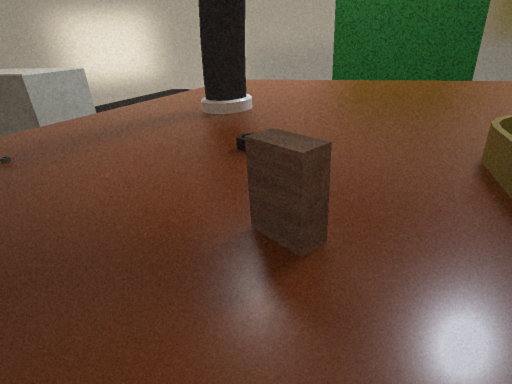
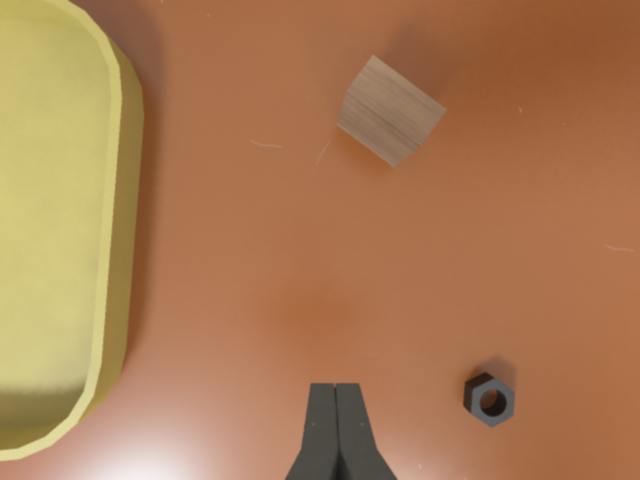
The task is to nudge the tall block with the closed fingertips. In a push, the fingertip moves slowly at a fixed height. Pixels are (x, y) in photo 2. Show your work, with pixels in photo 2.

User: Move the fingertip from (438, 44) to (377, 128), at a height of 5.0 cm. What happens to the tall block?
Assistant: Center of mass: (385, 118)
The push is 5.0 cm up, and the edge of the base is 1.1 cm past the center of mass.
Tipping takes table friction over about 0.2, and most tables have more.
Answer: It starts to tip over.
